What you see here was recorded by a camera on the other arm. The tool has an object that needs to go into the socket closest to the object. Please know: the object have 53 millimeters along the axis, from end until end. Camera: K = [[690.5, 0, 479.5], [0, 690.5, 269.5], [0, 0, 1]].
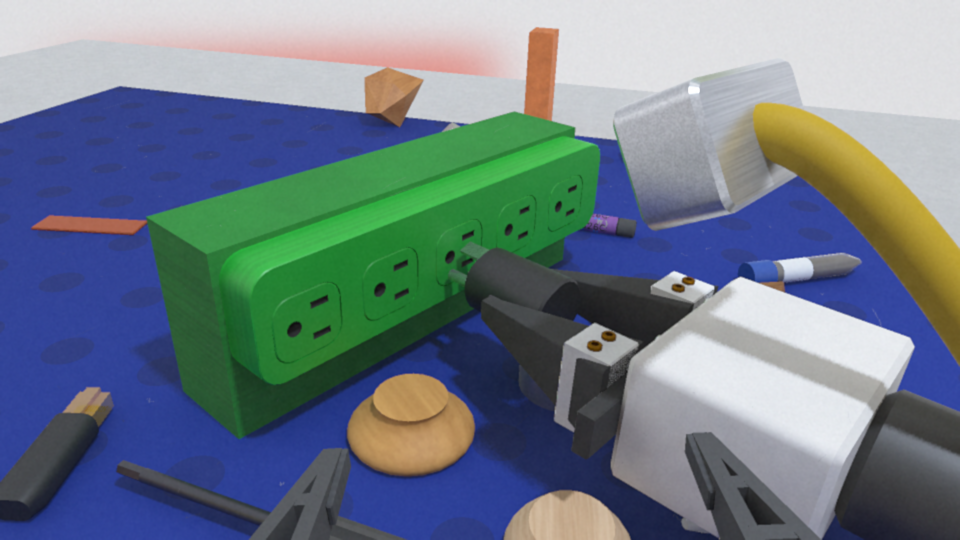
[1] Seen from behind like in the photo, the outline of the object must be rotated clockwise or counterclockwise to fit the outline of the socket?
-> clockwise

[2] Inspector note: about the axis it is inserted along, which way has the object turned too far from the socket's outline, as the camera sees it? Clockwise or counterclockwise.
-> counterclockwise

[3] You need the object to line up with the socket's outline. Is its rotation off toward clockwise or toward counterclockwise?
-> It's off toward counterclockwise.

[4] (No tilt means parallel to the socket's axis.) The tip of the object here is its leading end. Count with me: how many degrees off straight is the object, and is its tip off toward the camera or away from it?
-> 3 degrees, away from the camera.

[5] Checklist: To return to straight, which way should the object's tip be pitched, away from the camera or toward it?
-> The tip should be pitched 3° toward the camera.

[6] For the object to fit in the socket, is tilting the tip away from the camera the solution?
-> No

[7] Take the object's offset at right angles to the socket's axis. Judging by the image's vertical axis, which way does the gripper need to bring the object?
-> Up

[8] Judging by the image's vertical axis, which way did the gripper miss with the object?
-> Down

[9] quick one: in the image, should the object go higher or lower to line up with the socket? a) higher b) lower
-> a
